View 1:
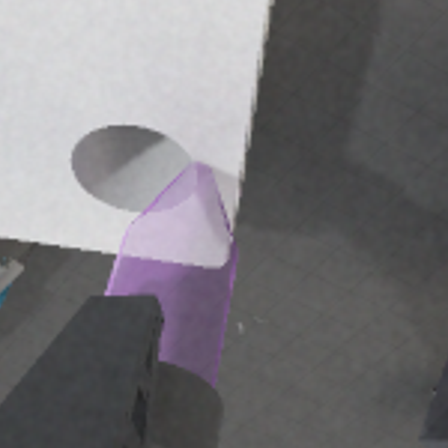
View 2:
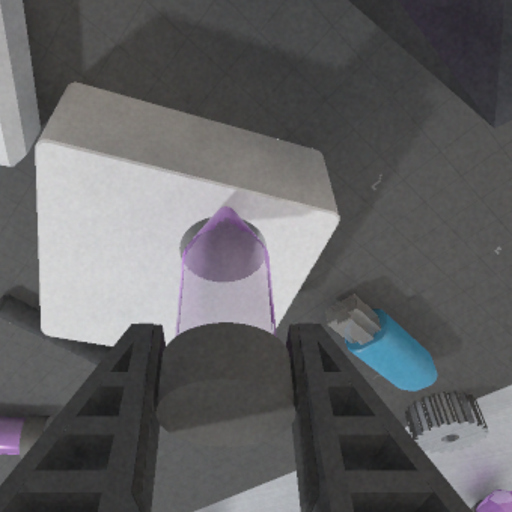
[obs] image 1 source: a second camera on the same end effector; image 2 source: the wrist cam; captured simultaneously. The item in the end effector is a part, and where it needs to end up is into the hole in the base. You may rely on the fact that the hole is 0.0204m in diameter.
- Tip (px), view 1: [199, 171]
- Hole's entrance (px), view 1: [134, 170]
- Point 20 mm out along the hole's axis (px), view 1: [100, 275]
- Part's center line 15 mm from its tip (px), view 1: [180, 247]
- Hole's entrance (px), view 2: [223, 251]
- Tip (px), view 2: [225, 214]
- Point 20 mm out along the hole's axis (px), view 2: [222, 316]
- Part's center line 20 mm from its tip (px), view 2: [225, 280]
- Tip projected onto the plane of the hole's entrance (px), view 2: [225, 214]
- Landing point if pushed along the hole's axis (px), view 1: [199, 170]
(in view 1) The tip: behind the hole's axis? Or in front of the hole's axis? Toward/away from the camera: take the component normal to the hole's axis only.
In front
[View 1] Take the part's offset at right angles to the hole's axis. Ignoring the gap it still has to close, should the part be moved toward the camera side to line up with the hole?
No
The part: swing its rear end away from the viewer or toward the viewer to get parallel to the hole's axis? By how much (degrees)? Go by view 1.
0 deg
